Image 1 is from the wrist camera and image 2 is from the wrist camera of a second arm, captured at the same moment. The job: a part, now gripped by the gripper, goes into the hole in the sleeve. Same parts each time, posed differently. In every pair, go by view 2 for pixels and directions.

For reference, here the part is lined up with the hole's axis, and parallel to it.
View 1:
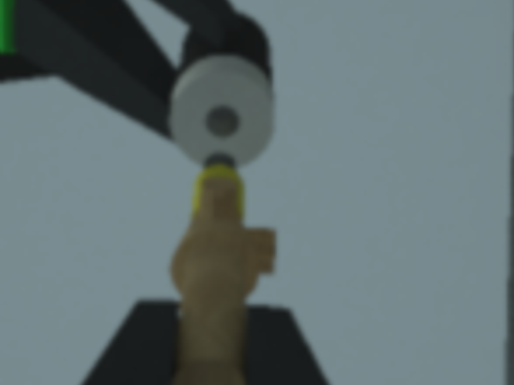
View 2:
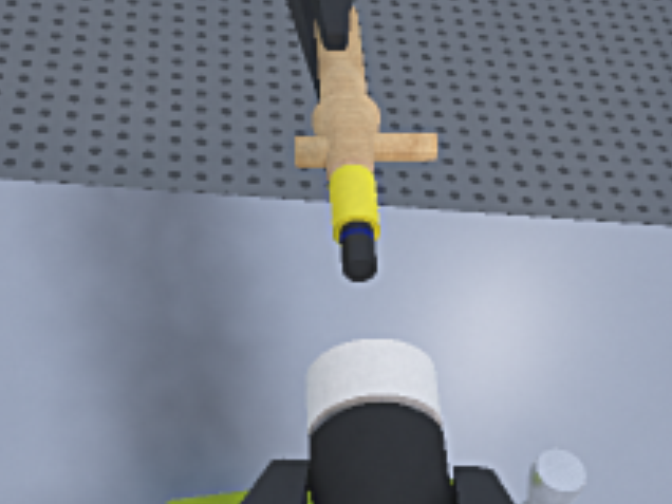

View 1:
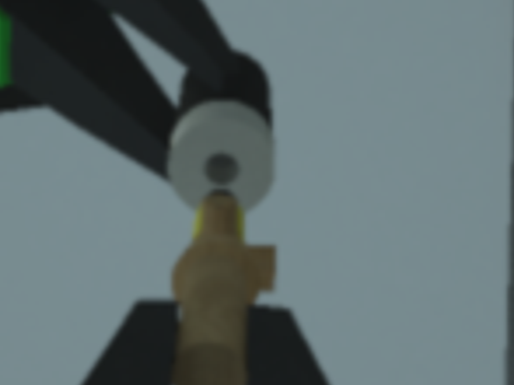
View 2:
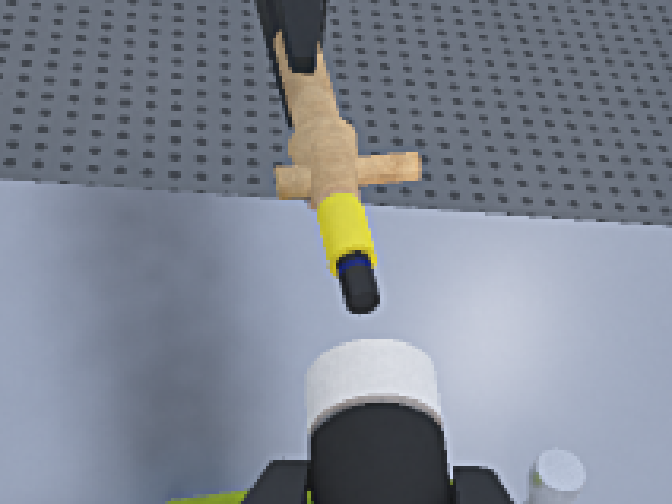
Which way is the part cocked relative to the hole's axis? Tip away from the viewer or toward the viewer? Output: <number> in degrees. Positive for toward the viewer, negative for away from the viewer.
-1

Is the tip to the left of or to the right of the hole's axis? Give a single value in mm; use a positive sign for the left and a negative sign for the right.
0.0

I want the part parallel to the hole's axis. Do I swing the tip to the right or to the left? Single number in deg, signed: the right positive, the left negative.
-7

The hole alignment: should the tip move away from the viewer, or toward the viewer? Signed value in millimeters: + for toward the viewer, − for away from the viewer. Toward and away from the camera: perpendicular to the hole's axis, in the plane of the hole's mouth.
0.2

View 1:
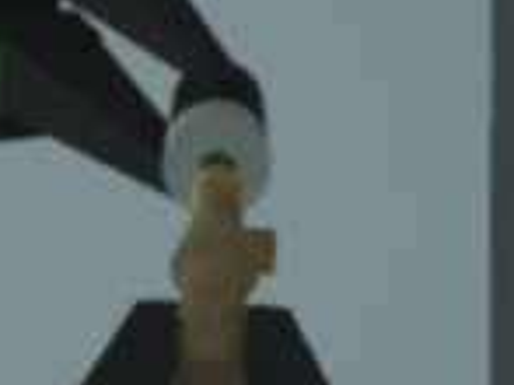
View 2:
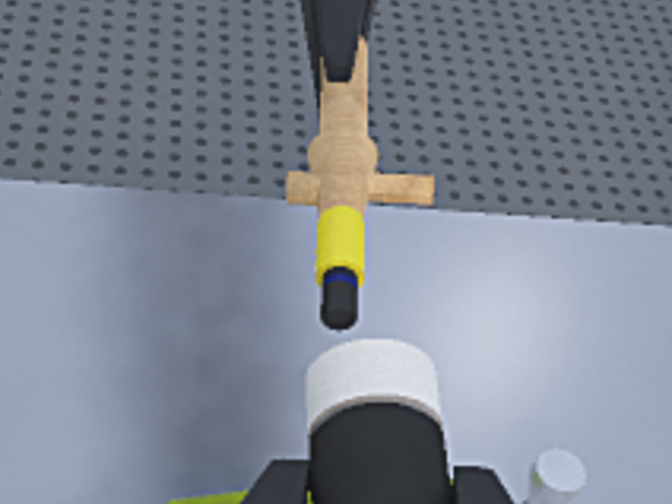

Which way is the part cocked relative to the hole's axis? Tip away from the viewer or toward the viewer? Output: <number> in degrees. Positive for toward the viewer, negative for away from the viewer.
0

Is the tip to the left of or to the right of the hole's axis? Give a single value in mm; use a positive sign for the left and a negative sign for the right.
3.6

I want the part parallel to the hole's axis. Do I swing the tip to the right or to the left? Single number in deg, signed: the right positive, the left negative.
4

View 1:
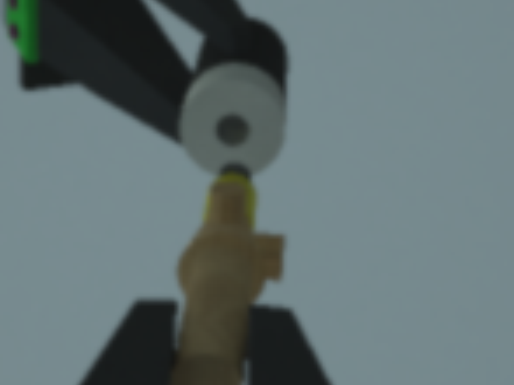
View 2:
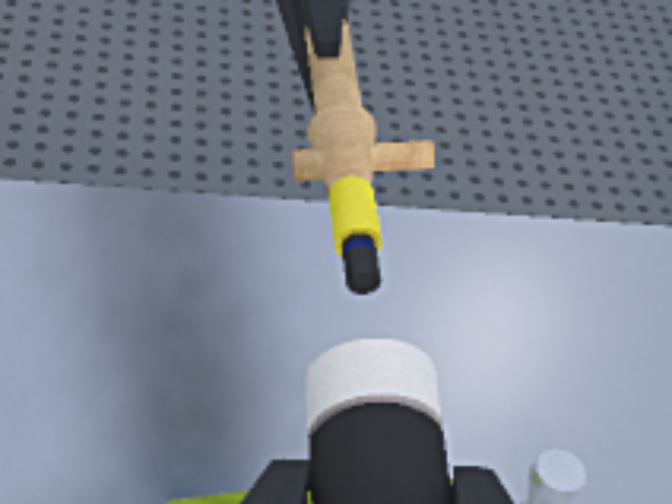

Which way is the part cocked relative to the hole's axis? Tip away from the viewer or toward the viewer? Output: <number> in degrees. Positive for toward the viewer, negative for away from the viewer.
0

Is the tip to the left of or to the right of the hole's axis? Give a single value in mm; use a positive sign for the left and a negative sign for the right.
-0.4

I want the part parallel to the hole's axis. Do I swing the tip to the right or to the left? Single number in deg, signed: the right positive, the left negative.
-2

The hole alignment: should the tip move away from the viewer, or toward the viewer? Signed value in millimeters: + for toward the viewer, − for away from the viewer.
1.4

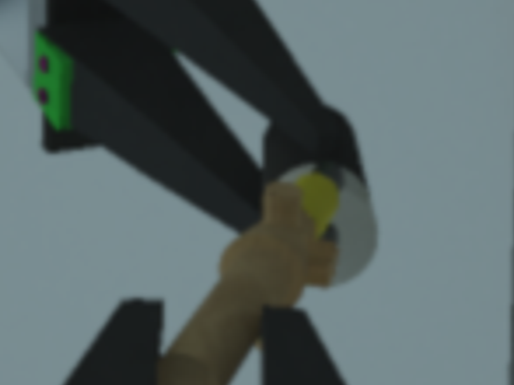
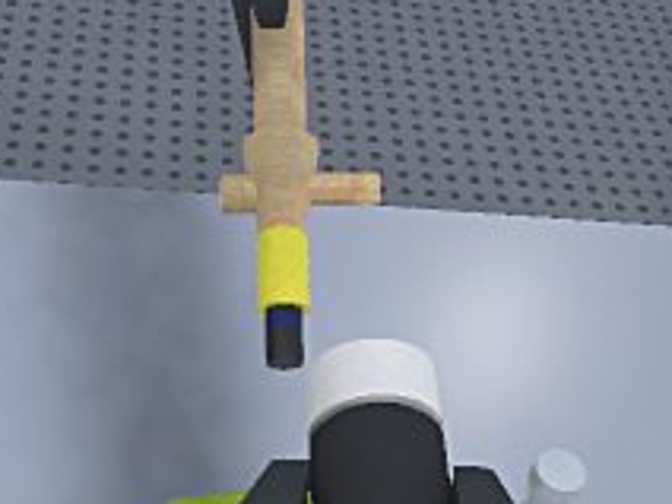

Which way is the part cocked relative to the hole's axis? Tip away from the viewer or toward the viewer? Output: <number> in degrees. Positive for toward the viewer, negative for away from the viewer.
-18

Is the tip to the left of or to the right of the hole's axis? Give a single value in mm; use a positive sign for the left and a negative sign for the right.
11.4

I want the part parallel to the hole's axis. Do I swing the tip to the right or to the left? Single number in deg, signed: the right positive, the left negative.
2

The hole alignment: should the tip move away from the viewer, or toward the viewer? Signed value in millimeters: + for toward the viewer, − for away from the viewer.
-0.9
